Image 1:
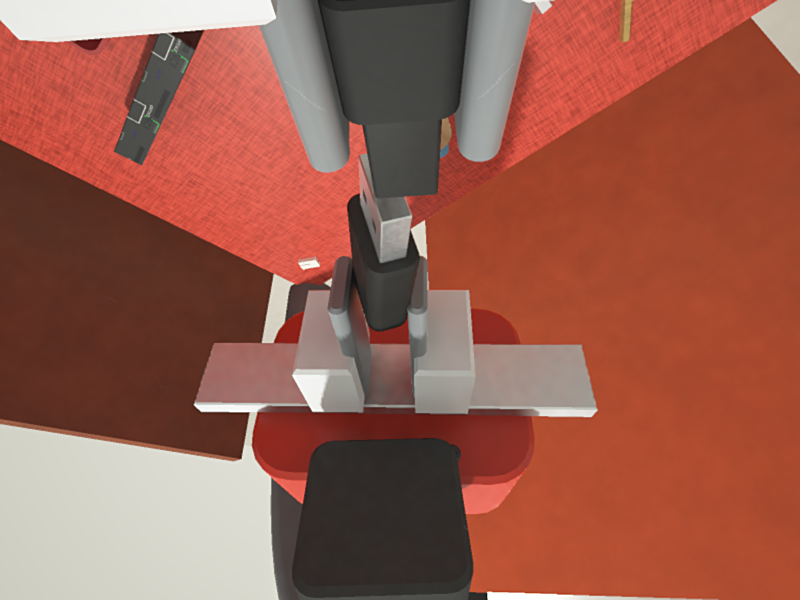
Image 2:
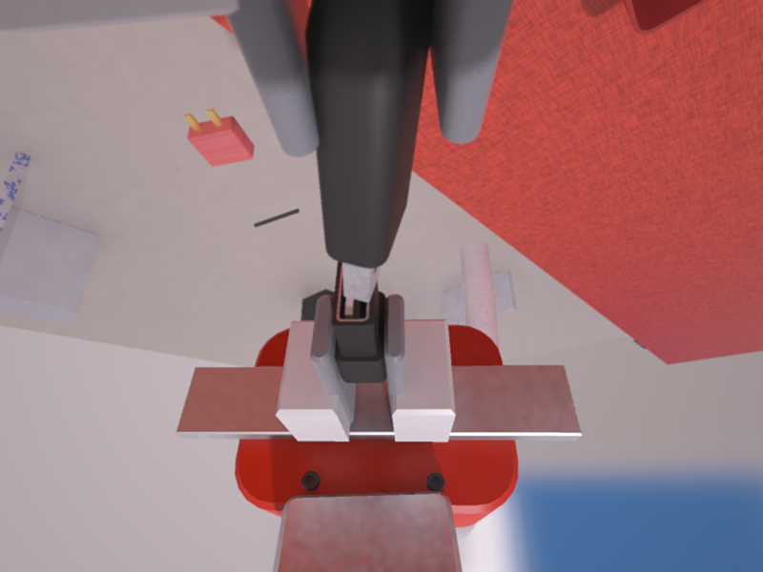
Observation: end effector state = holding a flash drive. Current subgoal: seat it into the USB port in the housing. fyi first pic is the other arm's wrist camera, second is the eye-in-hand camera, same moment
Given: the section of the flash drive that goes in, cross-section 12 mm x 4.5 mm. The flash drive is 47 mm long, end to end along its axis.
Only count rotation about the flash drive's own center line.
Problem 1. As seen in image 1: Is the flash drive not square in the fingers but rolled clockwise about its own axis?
No
